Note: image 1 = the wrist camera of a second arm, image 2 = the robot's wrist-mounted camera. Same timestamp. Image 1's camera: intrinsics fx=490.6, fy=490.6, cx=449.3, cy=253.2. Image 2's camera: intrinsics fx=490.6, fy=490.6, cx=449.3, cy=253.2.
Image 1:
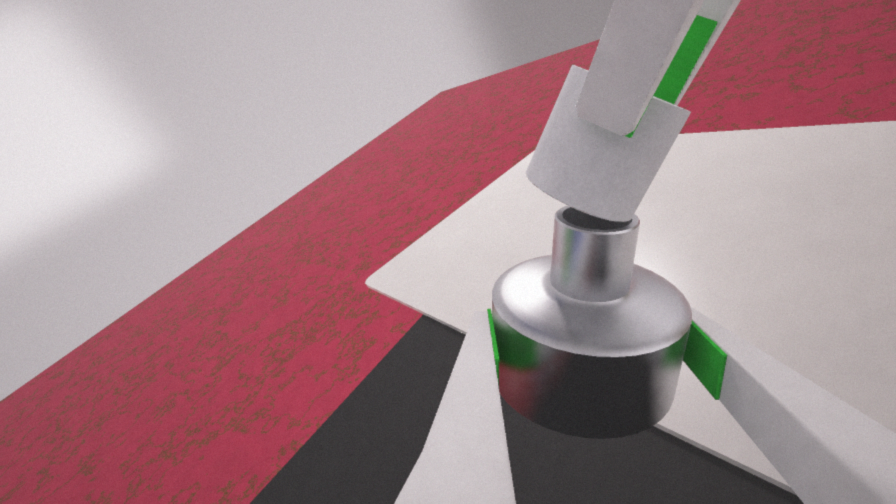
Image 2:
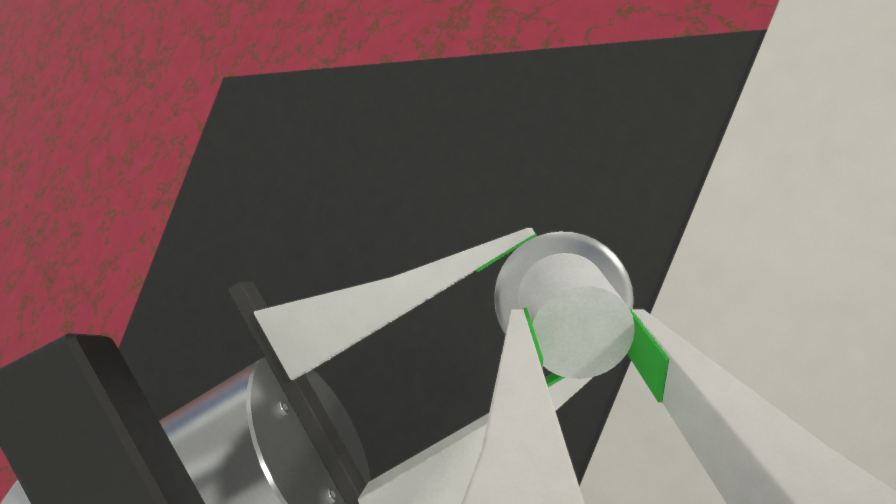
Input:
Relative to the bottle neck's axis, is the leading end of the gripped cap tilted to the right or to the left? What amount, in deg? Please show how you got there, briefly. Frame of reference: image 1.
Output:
Leading end at (577, 194)
10 mm back along its center line: (598, 152)
If it were straight, that would be at (581, 149)
The difference has a component of 16.9 px to the right
At about 4.89 px/mm, that's 16.9 / 4.89 = 3.5 mm
Its tail end leans asin(3.5 / 10) = 20° that way, so its leading end points to the left
Answer: 20° left
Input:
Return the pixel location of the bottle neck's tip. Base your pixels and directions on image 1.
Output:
(596, 216)
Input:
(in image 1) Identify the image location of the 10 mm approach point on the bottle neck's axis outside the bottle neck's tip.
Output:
(601, 172)
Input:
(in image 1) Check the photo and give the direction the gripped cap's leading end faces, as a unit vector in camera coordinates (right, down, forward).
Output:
[-0.33, 0.84, 0.42]
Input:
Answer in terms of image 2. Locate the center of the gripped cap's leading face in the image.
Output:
(561, 293)
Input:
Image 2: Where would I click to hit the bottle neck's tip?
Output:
(563, 307)
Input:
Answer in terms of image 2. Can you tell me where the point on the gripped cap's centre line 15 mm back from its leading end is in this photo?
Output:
(573, 317)
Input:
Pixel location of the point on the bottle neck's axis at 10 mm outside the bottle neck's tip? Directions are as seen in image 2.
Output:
(563, 312)
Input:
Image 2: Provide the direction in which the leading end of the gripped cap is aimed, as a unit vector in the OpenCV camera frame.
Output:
[0.01, -0.33, 0.94]
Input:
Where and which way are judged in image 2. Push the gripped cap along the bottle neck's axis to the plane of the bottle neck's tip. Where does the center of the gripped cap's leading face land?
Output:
(561, 292)
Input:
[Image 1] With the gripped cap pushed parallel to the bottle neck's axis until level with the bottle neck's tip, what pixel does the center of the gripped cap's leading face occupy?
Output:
(575, 213)
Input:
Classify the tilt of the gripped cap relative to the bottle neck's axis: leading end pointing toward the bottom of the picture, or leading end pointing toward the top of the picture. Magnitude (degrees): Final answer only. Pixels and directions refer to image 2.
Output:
18° up
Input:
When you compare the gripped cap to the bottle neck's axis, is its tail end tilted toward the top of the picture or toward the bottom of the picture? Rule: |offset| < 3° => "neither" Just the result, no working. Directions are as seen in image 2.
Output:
down
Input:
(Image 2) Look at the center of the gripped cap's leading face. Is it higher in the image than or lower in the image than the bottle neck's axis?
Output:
higher
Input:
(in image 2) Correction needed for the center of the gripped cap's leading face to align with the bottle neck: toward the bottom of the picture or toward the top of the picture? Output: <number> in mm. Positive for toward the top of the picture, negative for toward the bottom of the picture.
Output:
-4.6
